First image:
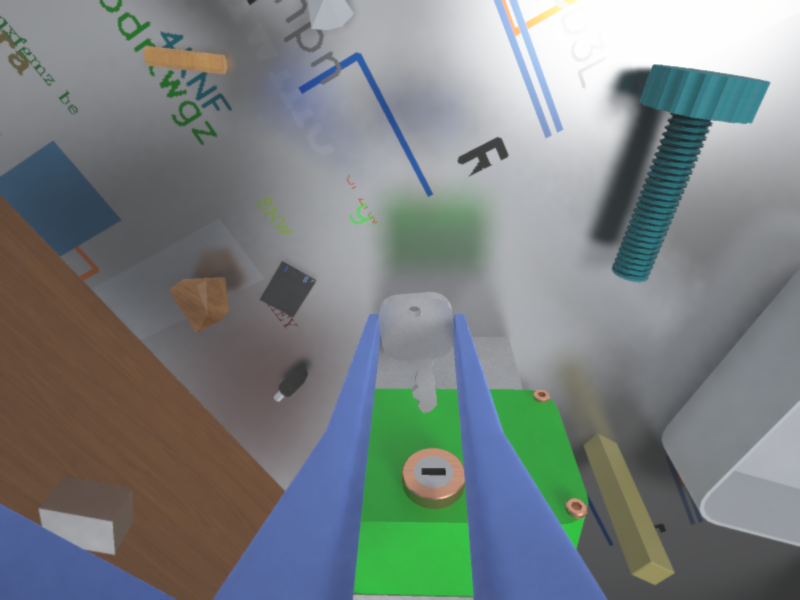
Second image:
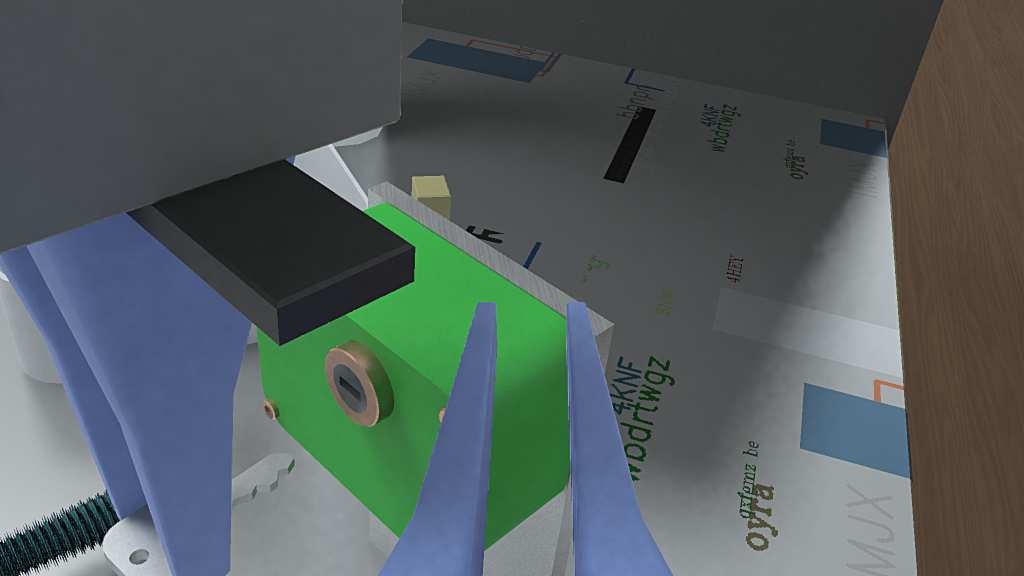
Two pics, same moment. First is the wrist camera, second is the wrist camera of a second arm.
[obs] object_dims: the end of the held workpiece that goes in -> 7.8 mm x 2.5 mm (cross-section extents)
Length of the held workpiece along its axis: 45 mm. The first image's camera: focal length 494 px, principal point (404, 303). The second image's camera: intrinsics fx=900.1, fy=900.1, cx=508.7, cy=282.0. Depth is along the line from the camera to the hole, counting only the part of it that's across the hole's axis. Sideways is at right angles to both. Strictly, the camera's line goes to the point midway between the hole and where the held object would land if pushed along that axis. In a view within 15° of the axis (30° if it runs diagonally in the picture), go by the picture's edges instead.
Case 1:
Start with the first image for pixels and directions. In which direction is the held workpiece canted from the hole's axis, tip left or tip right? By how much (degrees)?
Right, 5 deg
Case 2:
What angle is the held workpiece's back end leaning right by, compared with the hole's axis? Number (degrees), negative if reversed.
-5
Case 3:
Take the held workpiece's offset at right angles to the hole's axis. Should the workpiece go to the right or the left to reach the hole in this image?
The right
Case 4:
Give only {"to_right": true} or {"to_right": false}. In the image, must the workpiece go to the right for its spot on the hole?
{"to_right": true}
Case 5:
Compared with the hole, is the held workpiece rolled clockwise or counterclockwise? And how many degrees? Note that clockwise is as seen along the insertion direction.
0 deg
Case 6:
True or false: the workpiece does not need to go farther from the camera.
True
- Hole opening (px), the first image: (433, 471)
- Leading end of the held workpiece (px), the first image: (426, 409)
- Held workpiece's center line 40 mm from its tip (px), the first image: (414, 311)
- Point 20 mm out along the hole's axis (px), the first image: (434, 429)
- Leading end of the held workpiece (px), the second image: (291, 459)
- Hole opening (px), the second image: (350, 388)
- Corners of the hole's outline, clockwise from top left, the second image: (339, 375), (360, 392), (360, 402), (339, 384)
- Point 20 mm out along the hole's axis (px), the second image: (282, 425)
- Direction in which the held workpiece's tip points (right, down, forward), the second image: [0.63, -0.41, 0.66]
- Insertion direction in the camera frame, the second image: [0.70, -0.37, 0.61]
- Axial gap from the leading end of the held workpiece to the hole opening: 20 mm
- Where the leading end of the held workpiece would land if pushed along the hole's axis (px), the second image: (357, 421)
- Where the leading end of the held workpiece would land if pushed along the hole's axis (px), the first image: (425, 450)
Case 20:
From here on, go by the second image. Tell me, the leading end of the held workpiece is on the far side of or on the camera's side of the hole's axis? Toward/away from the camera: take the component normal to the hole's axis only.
Far side
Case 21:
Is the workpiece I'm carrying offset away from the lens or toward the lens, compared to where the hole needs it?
It's offset away from the lens.
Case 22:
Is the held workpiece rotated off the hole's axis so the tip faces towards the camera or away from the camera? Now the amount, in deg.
Away, 3 deg
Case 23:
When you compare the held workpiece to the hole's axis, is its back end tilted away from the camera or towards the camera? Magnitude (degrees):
Towards, 3 deg
